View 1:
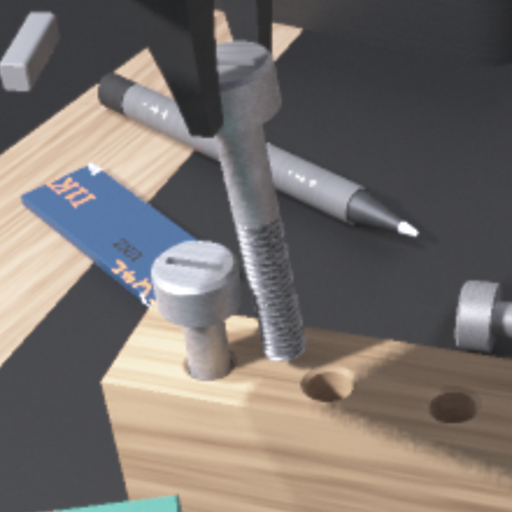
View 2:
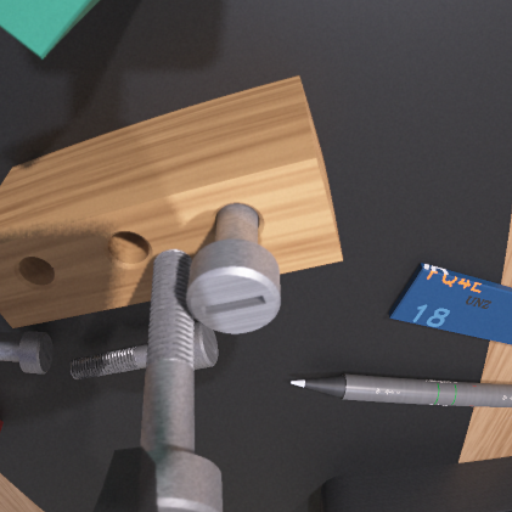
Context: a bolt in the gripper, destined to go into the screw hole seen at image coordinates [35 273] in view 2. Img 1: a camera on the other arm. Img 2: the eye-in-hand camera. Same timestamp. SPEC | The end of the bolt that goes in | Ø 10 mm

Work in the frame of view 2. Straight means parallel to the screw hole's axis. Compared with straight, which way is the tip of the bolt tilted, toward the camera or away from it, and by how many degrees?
Away from the camera, 4°
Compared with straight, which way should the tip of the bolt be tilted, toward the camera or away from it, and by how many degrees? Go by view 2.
Toward the camera, 4°
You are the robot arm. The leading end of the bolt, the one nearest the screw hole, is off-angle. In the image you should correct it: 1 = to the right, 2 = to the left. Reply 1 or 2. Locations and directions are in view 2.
1
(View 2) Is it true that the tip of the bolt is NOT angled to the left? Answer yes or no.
no
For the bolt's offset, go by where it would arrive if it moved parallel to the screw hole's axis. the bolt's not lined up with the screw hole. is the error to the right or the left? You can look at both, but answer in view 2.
to the right
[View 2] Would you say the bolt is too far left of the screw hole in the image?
No
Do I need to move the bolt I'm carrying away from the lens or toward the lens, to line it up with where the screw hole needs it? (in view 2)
I need to move it away from the lens.
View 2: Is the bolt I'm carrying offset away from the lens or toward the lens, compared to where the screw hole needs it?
It's offset toward the lens.
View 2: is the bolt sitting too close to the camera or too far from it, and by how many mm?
too close to the camera, 23 mm
